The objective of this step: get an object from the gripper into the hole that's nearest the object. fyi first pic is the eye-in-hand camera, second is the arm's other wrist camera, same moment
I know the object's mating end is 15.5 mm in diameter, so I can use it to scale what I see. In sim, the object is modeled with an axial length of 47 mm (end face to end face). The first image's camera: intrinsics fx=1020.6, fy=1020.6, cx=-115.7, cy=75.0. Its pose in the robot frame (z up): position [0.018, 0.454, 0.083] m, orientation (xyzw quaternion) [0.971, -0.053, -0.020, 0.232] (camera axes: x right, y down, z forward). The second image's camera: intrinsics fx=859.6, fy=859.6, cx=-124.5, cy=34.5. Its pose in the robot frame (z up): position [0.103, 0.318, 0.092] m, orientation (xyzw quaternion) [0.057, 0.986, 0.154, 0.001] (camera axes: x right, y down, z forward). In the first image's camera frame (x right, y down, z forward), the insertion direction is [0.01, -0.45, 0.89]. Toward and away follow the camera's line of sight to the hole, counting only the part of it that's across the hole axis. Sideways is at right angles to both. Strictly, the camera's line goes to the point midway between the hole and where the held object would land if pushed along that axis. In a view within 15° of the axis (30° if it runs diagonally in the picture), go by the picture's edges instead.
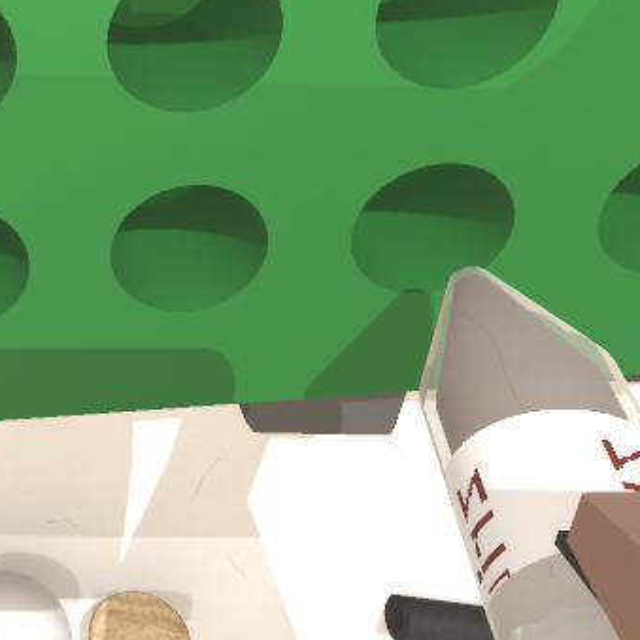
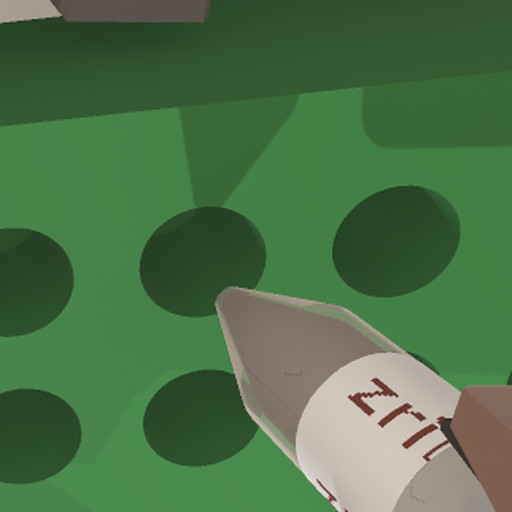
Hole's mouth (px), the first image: [432, 230]
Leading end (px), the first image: [470, 282]
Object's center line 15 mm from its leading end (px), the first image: [521, 402]
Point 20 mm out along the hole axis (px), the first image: [538, 365]
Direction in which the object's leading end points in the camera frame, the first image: [0.19, -0.51, 0.84]
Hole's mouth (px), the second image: [202, 263]
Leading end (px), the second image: [230, 301]
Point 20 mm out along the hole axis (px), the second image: [272, 365]
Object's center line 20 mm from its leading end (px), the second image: [348, 406]
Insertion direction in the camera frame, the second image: [-0.01, -0.30, 0.95]
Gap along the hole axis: 8.4 mm
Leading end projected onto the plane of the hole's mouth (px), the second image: [203, 262]
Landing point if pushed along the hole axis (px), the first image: [430, 231]
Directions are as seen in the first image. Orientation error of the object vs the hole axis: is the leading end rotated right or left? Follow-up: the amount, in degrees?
10 degrees right
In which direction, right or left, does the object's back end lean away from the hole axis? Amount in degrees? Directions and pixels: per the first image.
10 degrees left
